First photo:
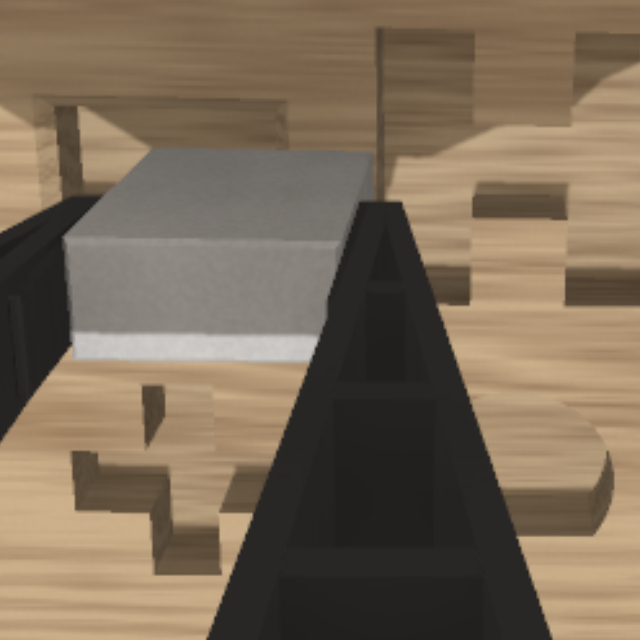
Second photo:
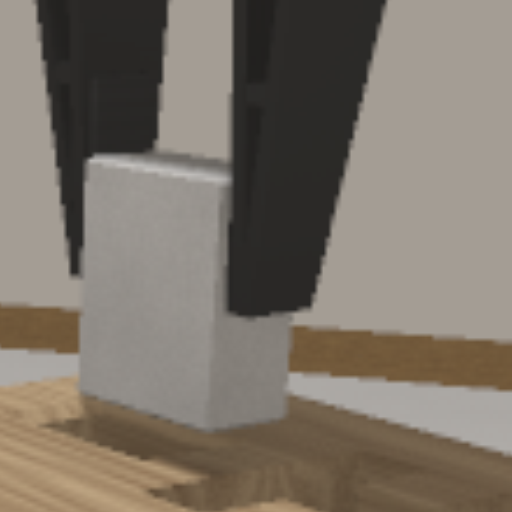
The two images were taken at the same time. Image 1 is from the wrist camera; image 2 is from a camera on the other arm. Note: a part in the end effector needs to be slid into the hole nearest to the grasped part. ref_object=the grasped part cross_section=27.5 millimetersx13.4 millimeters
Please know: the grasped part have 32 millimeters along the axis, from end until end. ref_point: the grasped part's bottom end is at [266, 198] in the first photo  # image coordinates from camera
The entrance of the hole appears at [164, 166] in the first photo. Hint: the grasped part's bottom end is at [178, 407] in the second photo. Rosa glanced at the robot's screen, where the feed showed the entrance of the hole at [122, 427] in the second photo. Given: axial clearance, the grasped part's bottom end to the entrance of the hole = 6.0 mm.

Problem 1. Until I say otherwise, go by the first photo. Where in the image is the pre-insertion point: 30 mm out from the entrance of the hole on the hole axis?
[86, 250]
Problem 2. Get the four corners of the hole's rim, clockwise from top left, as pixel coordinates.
[48, 110], [272, 114], [275, 221], [57, 217]
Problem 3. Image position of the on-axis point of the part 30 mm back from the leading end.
[210, 293]
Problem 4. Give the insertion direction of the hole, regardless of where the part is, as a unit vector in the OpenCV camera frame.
[-0.04, -0.27, 0.96]
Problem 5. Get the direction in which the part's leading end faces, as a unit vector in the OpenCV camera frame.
[-0.04, -0.27, 0.96]
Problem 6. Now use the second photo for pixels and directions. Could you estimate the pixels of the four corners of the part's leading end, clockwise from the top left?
[83, 394], [152, 383], [278, 420], [206, 433]
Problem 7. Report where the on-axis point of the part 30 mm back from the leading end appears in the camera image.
[190, 182]
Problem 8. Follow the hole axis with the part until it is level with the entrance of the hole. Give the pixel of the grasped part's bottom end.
[175, 450]
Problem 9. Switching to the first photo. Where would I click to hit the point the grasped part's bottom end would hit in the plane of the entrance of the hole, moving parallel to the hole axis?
[274, 183]
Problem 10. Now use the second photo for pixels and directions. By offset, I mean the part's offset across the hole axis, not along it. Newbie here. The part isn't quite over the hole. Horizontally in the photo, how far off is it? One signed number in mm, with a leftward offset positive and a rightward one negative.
-7.6 mm
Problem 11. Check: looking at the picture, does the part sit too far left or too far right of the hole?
Too far right
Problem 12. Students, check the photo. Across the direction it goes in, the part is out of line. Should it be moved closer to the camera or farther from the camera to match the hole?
Farther
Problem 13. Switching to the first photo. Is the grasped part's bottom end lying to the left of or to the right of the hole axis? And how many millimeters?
right, 14.4 mm
